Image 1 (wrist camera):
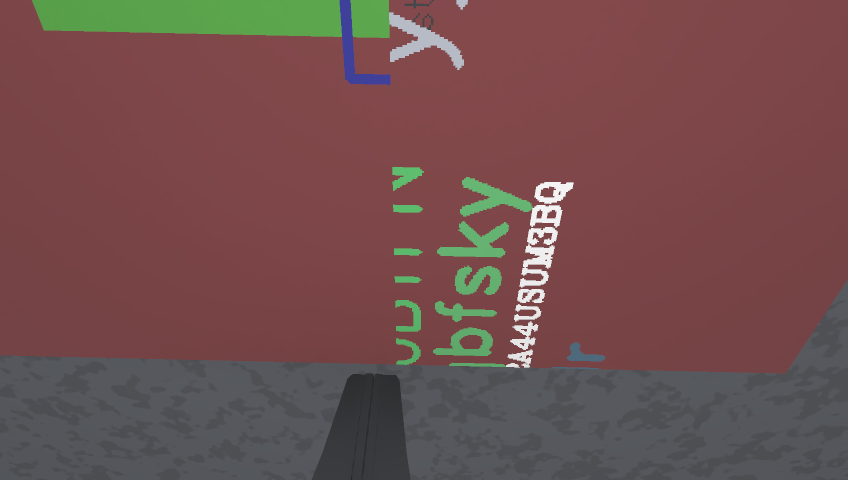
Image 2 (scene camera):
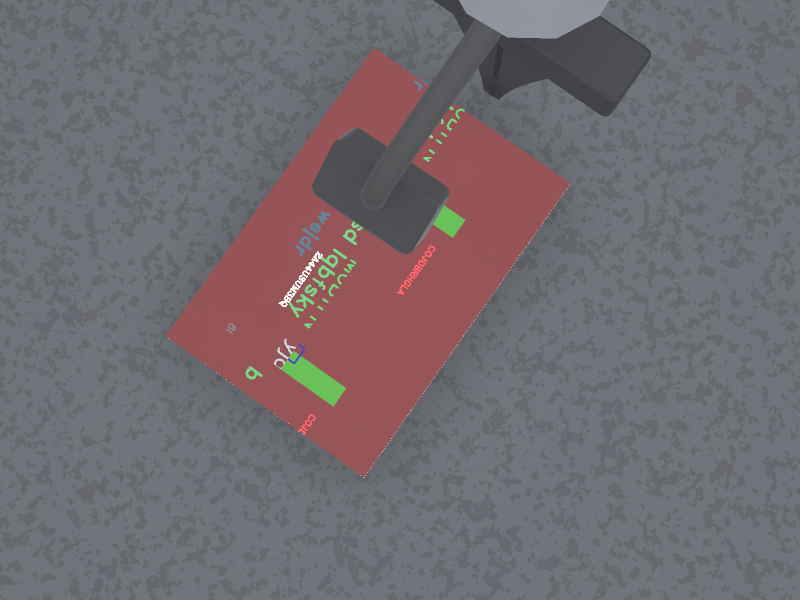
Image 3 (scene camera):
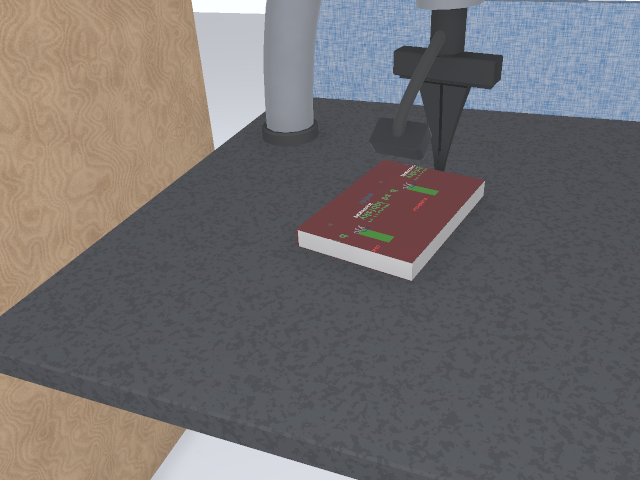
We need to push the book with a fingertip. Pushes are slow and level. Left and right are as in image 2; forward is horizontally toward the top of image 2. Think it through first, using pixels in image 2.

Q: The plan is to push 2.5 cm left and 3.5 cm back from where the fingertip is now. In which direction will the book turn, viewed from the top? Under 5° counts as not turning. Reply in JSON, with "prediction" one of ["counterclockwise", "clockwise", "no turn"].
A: Center of mass: (369, 261)
Path: (494, 91) to (452, 148)
Looking along the push, its line passes 0.1 cm left of the center of mass.
That leaves almost no lever to turn it.
Answer: {"prediction": "no turn"}
